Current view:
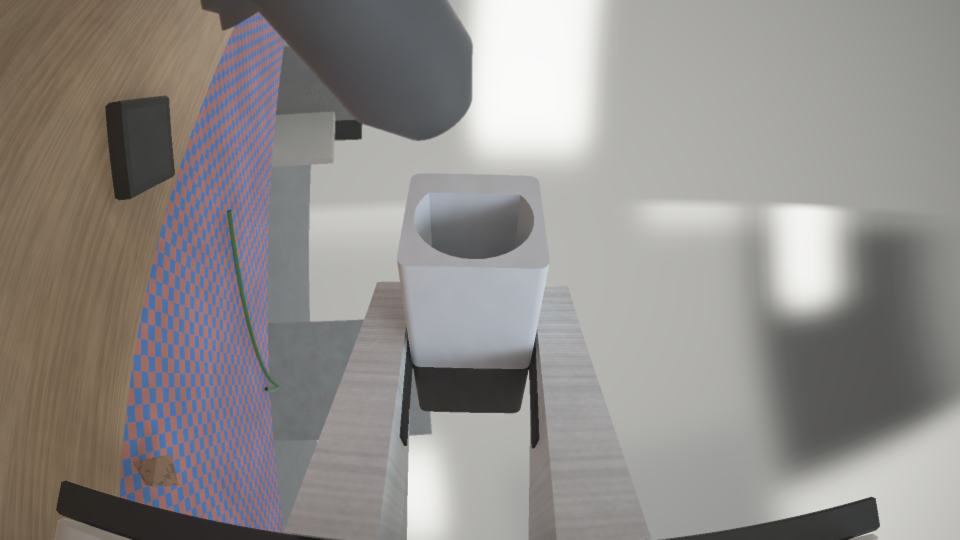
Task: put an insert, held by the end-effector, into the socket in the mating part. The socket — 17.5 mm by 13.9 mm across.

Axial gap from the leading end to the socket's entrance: 17.2 mm
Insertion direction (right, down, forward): [-0.03, 0.68, 0.73]
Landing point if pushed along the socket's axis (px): (440, 215)
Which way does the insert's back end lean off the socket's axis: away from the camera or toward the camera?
Toward
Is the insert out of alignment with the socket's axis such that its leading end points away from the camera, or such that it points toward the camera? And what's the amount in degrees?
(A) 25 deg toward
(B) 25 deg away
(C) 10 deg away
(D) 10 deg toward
C
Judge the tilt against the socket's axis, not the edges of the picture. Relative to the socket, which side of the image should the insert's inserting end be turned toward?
Left
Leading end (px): (436, 110)
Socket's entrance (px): (474, 215)
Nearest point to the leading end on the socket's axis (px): (476, 111)
